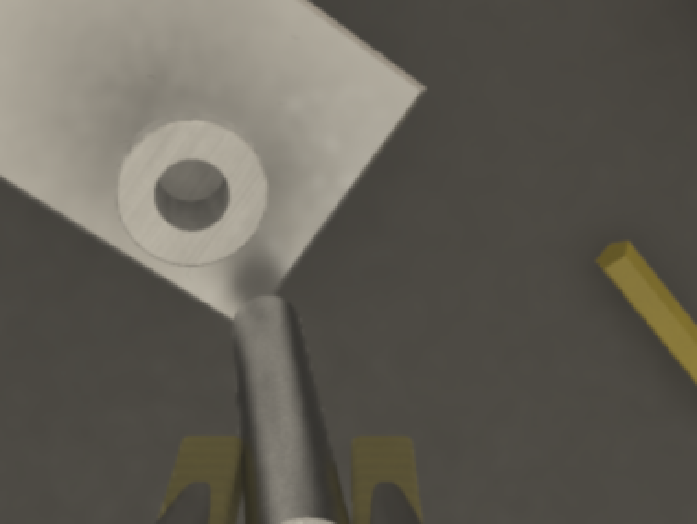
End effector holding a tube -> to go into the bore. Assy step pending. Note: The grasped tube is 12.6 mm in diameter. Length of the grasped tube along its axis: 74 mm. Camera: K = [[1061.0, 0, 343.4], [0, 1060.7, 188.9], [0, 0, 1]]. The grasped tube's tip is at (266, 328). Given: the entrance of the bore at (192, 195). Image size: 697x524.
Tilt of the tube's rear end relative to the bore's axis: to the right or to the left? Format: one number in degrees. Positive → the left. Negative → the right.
1
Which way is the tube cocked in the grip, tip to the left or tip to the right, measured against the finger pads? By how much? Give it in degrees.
7° left
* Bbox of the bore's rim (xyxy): [154, 158, 230, 231]
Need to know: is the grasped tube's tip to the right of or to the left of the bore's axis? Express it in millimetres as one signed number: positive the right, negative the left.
9.5
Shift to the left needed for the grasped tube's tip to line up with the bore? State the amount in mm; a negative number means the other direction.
9.5
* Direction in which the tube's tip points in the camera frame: [-0.13, -0.24, 0.96]
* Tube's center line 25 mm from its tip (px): (275, 387)
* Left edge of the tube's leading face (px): (231, 334)
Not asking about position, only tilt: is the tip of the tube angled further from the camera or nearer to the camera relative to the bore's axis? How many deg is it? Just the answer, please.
1° further
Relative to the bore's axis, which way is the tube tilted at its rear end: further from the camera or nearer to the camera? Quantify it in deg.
1° nearer
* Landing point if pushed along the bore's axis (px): (265, 322)
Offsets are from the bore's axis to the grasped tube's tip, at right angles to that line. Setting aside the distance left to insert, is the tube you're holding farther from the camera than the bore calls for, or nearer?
Farther
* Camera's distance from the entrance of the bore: 18.7 cm
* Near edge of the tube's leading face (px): (262, 296)
